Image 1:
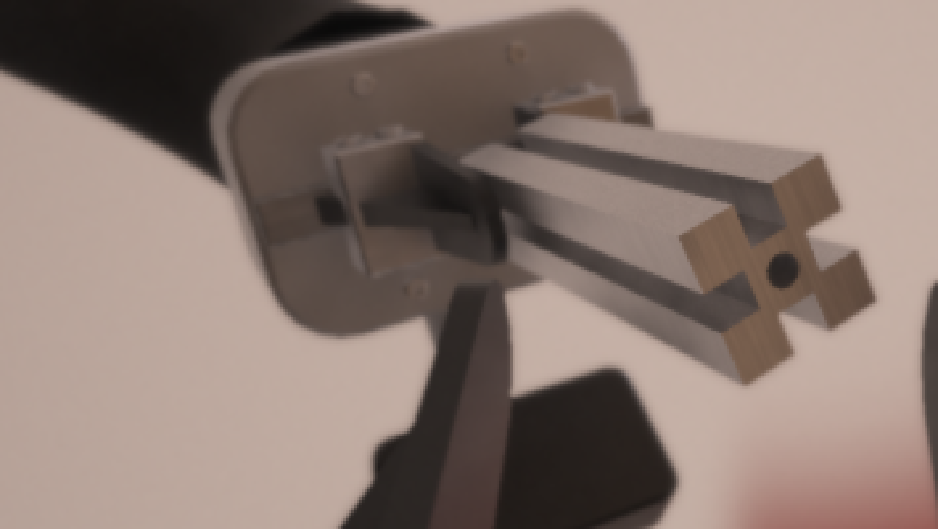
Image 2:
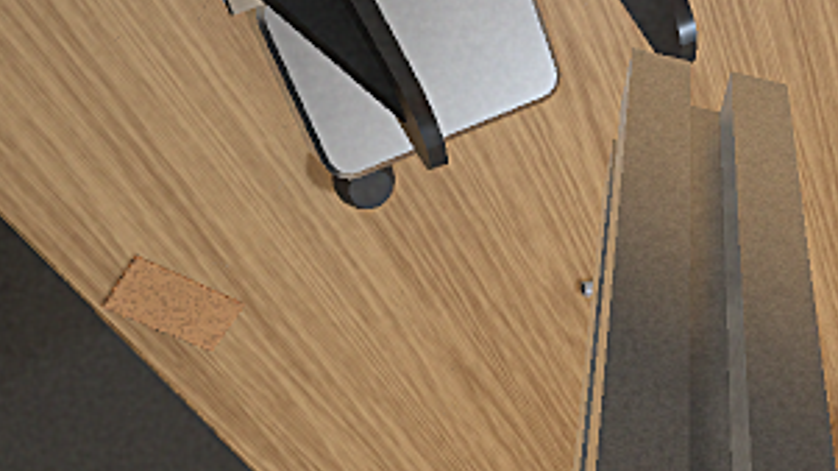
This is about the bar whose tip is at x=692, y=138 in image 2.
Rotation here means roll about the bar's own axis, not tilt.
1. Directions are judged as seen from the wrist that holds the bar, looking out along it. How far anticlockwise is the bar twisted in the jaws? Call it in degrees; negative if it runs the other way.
-13

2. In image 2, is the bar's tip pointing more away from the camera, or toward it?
away

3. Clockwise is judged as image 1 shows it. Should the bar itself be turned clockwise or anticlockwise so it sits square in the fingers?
clockwise
